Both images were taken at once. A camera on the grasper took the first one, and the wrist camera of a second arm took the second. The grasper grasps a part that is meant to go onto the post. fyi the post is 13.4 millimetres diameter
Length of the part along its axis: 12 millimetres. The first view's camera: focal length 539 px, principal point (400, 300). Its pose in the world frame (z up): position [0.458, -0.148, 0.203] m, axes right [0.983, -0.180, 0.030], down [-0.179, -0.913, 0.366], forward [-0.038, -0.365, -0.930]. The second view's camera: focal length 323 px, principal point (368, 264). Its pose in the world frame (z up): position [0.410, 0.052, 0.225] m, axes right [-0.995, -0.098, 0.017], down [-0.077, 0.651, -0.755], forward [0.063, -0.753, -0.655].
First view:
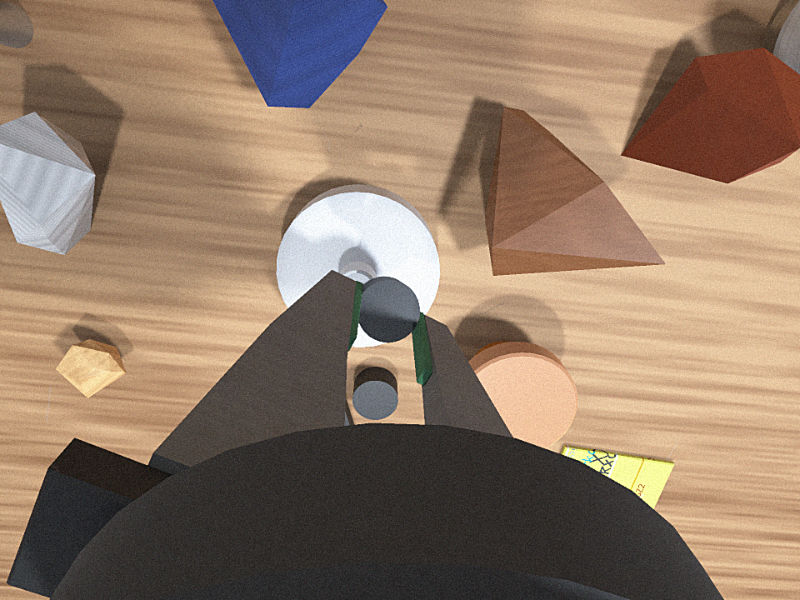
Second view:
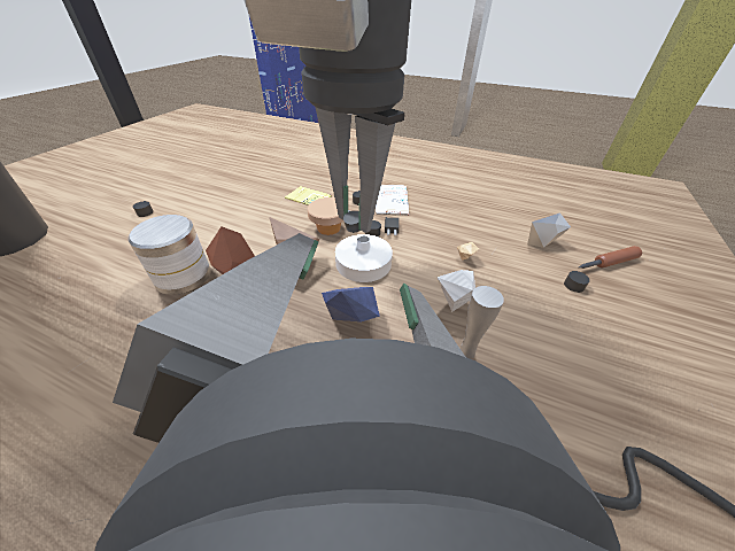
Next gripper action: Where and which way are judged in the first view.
Swing the part's rear end 5° to the left and 14° further from the camera, pivoting on its leading end. Move the part 9.2 mm to the left. Then guide it straight on.
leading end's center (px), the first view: (384, 305)
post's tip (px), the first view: (356, 288)
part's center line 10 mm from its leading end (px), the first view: (387, 310)
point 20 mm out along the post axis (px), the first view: (353, 311)
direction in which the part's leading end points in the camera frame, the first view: [-0.14, -0.13, 0.98]
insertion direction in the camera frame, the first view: [-0.03, -0.37, 0.93]
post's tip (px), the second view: (363, 239)
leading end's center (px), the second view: (355, 225)
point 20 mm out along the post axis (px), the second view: (364, 222)
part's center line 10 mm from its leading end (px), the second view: (353, 218)
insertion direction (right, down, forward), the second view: [-0.02, 0.76, 0.66]
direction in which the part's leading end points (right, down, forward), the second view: [0.16, 0.60, 0.78]
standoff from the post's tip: 13.6 mm
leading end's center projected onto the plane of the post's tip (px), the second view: (355, 237)
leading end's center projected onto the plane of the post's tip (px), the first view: (384, 290)

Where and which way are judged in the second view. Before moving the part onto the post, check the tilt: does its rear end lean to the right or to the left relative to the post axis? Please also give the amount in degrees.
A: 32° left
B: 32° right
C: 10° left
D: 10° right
C

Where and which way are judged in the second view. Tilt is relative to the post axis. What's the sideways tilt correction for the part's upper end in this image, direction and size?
Right, 10°
